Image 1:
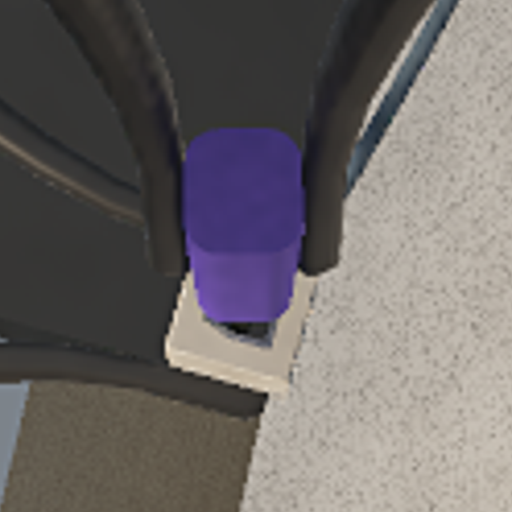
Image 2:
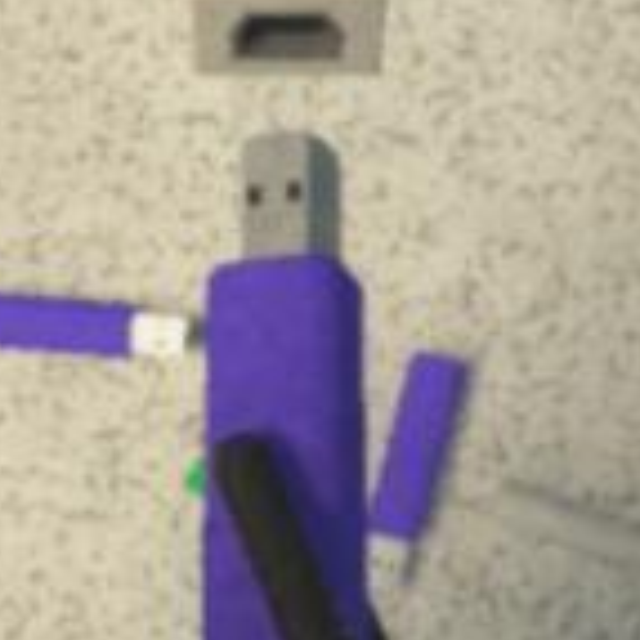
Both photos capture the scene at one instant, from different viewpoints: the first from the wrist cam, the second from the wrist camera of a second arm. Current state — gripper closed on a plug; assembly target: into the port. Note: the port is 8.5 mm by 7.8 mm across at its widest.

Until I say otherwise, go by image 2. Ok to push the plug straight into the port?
Not yet. Roll the plug 16° clockwise, as seen from its tail end. Then guide it straight in.
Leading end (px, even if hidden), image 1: (244, 288)
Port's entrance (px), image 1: (245, 302)
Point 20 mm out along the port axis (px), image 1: (245, 275)
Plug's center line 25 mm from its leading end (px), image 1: (244, 249)
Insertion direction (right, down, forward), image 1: [0.03, 0.16, 0.99]
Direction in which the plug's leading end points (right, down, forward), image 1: [0.03, 0.16, 0.99]
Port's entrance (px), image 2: (286, 36)
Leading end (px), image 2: (285, 148)
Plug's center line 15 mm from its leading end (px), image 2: (285, 311)
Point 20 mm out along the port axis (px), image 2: (286, 244)
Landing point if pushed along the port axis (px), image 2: (285, 35)
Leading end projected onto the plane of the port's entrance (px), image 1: (244, 302)
